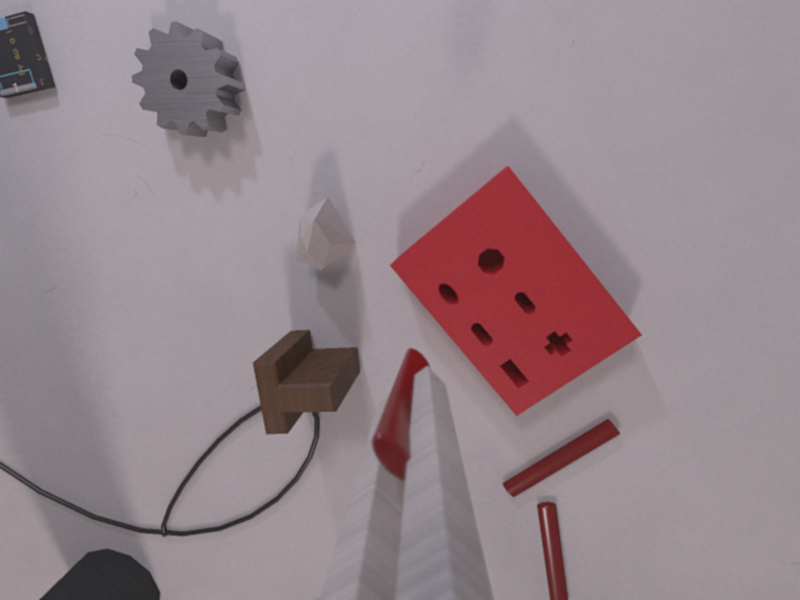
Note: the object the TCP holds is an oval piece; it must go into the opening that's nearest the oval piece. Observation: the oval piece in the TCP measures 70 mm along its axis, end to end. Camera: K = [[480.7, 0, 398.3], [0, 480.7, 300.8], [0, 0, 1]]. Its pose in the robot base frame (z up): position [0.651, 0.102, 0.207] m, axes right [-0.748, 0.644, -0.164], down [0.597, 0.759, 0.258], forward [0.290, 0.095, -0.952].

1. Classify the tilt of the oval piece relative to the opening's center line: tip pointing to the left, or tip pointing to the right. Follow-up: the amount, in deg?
1° left

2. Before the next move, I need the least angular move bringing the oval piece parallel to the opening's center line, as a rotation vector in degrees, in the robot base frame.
[-3, 7, 0]

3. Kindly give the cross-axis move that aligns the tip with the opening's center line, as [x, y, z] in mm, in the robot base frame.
[-5.7, 0.6, 0.0]

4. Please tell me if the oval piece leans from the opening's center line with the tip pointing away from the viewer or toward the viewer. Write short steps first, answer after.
Tip at [418, 361]
50 mm back along its center line: [403, 418]
If it were straight, that would be at [391, 442]
The difference has a component of 26.3 px toward the viewer
At about 3.84 px/mm, that's 26.3 / 3.84 = 6.8 mm
Its tail end leans asin(6.8 / 50) = 8° that way, so its tip points away from the viewer
So: away

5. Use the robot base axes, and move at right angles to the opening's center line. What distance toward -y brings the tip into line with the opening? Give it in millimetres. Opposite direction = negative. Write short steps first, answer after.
Move to the right ≈ 3.7 mm, along [-0.57, 0.82, 0.00]
Move away from the viewer ≈ -4.4 mm, along [0.82, 0.57, 0.00]
y: 3.7 × 0.82 + -4.4 × 0.57 = 0.5 mm
So: -0.5

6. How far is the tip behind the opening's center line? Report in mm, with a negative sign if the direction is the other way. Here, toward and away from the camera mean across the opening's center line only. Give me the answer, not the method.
4.4

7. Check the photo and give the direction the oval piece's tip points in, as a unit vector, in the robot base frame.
[0.13, 0.06, -0.99]

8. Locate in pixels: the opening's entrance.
[448, 294]

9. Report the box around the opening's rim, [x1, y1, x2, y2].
[438, 284, 458, 304]

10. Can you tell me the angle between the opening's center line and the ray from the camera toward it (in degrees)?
15

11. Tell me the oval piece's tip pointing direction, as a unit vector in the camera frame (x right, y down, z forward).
[0.11, -0.14, 0.98]

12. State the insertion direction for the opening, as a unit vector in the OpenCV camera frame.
[0.16, -0.26, 0.95]

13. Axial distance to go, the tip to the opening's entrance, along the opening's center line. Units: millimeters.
Hard to tell when looking along the axis: probably 60 to 84 mm. A side view would settle it.

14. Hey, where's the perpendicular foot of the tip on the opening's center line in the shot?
[432, 352]

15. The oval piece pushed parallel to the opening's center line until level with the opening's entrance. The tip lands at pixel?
[438, 300]
